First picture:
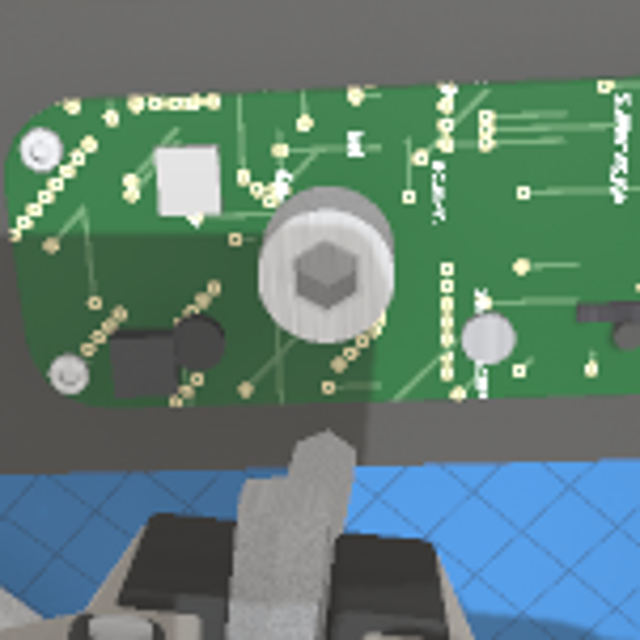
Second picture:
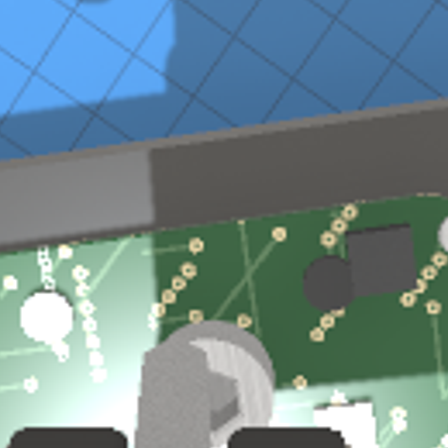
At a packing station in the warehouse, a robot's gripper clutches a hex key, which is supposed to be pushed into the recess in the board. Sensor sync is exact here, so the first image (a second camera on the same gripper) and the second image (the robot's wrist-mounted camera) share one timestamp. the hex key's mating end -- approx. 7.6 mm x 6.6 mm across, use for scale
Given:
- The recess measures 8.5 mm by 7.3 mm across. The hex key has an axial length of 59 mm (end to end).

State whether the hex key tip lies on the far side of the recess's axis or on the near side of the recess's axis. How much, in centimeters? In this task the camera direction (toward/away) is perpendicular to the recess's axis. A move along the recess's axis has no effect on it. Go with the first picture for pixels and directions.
far side, 1.19 cm

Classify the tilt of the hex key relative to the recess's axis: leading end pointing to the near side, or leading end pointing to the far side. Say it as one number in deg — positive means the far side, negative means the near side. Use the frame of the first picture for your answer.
3.4

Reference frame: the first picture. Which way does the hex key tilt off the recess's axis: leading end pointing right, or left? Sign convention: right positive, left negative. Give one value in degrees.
3.7

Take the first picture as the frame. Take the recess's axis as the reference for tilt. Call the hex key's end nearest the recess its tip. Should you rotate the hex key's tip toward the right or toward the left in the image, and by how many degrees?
Toward the left, 3.7°

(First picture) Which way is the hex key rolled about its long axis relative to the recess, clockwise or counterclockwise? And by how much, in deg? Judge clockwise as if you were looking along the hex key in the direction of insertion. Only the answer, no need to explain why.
clockwise, 8.0°
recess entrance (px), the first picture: (326, 277)
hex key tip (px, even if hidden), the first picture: (325, 461)
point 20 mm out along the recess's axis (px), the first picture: (321, 337)
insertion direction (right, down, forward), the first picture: [0.05, -0.50, 0.87]
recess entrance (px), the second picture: (208, 402)
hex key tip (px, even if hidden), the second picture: (175, 368)
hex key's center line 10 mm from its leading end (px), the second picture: (174, 402)
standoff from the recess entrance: 2.63 cm
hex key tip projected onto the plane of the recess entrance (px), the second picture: (192, 311)
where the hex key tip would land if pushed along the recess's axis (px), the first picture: (330, 370)

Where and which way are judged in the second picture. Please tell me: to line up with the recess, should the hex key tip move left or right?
right
